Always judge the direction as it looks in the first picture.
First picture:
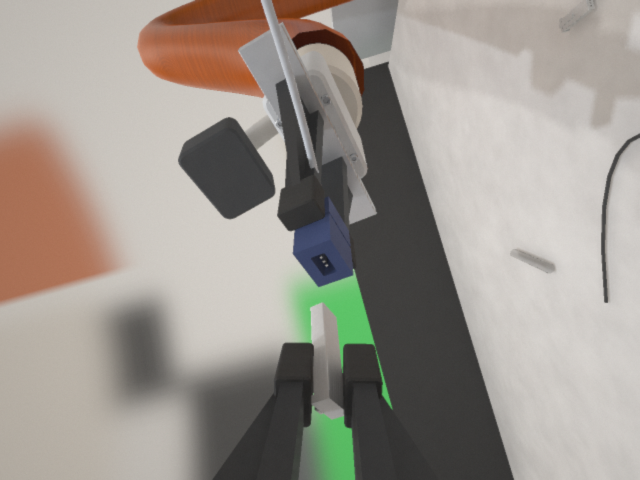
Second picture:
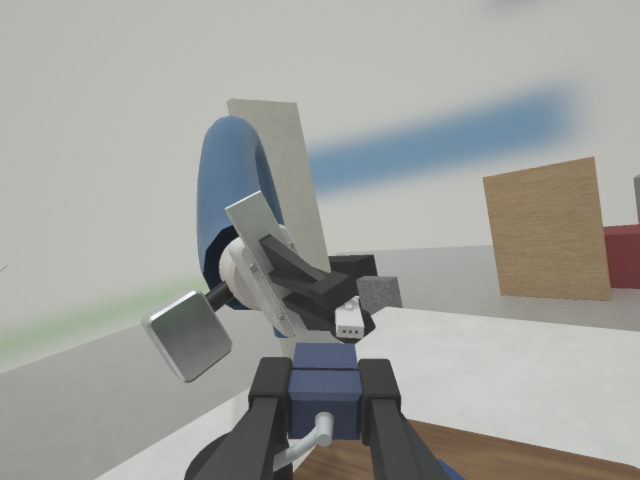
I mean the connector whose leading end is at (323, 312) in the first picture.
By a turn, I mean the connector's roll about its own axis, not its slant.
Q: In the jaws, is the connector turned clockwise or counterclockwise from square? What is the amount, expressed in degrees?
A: Counterclockwise, 29°
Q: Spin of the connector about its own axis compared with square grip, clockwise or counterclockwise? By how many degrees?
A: Counterclockwise, 29°
